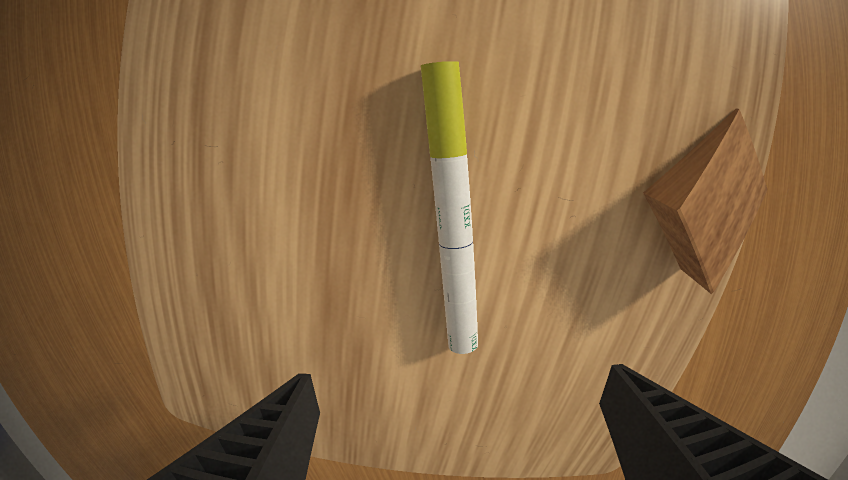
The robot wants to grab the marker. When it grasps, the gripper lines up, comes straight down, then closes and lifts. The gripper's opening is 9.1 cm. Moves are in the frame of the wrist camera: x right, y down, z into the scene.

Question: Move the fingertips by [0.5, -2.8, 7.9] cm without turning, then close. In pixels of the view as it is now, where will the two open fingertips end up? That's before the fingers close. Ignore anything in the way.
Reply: [366, 280] and [547, 277]

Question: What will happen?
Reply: It's held firmly, and lifts cleanly.

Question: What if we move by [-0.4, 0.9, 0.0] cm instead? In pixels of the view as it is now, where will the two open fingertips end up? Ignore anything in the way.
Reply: [305, 417] and [590, 411]

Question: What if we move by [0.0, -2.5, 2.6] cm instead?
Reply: [331, 302] and [580, 297]
